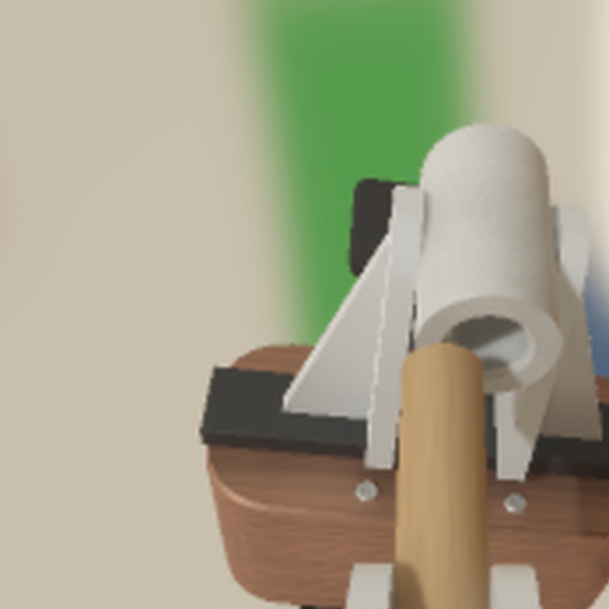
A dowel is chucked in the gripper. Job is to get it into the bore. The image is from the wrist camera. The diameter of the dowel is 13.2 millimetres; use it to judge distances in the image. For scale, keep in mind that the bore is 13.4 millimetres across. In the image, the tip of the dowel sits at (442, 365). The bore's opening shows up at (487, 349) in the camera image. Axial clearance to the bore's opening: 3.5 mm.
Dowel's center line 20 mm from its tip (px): (442, 470)
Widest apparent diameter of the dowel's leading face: 66 px
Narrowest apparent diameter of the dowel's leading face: 43 px
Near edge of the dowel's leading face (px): (441, 342)
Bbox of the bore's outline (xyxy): [447, 320, 528, 375]
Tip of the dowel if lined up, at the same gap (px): (488, 365)
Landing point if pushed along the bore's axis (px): (442, 348)
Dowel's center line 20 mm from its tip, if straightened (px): (440, 470)
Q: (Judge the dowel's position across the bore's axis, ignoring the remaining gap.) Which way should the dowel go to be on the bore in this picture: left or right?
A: right
